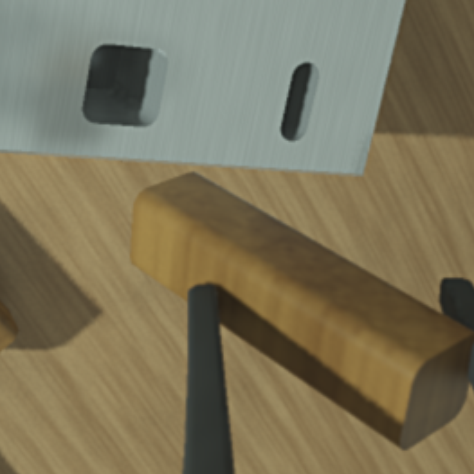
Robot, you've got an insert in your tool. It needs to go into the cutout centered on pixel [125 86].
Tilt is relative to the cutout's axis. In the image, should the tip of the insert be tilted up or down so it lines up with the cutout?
down

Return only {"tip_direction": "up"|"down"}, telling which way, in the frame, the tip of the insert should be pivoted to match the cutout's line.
{"tip_direction": "down"}

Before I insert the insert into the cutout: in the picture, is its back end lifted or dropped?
Dropped

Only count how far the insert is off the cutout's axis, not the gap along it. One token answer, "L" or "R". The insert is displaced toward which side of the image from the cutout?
L

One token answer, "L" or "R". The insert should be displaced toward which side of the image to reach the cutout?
R

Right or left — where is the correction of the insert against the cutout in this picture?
Right

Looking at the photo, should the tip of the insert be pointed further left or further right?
It should be pointed further right.

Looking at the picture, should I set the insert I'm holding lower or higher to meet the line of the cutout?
higher

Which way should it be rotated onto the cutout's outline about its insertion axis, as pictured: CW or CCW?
CW

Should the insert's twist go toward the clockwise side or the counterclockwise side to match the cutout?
clockwise

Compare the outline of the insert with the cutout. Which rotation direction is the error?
Counterclockwise
